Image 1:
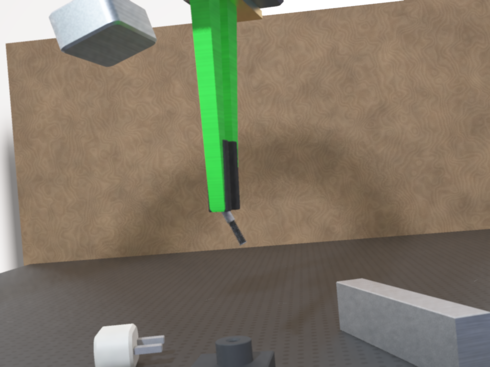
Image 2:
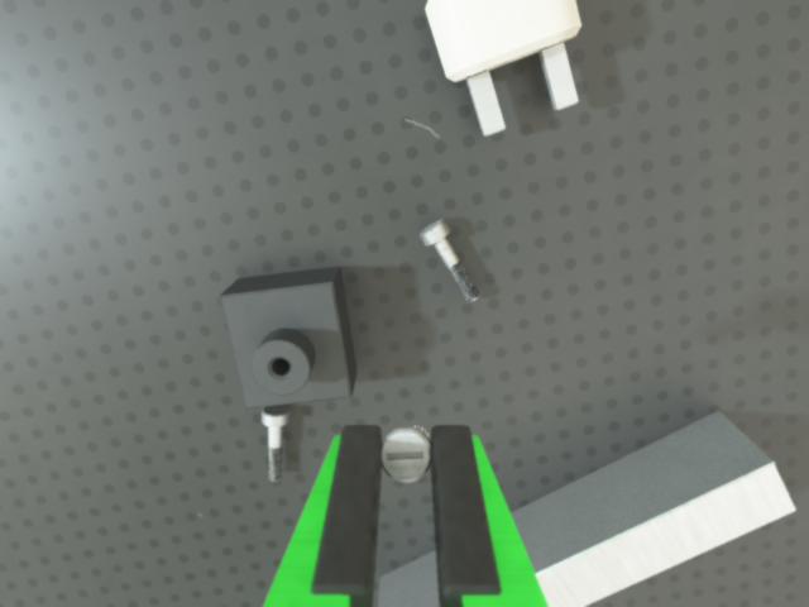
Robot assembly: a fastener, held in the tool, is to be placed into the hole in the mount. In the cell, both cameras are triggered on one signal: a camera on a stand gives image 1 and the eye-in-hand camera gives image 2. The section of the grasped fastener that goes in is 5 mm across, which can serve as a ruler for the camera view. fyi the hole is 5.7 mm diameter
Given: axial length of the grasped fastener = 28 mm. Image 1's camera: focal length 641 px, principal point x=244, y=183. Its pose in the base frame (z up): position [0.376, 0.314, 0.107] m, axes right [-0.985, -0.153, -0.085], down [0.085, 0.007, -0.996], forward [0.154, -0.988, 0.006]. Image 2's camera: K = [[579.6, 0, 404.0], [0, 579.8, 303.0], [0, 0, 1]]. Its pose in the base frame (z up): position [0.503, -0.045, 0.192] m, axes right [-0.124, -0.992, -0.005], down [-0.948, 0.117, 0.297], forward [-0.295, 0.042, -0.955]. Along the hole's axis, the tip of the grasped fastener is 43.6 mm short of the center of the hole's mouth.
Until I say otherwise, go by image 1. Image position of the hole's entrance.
x=233, y=339

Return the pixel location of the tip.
x=243, y=243

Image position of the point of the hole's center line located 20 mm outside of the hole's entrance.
x=229, y=299

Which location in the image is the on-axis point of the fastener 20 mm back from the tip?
x=226, y=212

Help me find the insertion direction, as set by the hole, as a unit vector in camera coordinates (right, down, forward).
[0.08, 1.00, -0.01]

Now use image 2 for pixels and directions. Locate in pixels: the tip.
x=417, y=436

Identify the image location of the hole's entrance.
x=280, y=368

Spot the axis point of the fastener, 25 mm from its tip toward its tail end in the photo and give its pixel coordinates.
x=407, y=452

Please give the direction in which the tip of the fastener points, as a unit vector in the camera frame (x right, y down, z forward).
[0.10, 0.10, 0.99]

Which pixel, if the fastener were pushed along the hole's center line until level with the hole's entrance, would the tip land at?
x=415, y=360

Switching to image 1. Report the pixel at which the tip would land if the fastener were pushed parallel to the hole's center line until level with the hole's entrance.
x=250, y=321

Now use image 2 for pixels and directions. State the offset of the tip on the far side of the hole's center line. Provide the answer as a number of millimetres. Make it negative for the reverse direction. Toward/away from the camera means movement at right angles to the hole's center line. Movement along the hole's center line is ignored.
-12.7

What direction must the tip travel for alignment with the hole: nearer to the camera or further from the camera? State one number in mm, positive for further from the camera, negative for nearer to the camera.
12.7

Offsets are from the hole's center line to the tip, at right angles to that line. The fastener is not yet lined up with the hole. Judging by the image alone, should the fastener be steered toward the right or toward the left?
Toward the left

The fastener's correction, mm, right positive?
-38.7 mm

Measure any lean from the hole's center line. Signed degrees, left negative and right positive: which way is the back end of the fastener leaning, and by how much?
-11°

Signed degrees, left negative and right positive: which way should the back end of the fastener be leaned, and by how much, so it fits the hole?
+11°

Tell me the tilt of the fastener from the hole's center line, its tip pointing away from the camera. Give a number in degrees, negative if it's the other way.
21

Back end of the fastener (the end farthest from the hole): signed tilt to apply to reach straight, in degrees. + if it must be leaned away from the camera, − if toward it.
21°
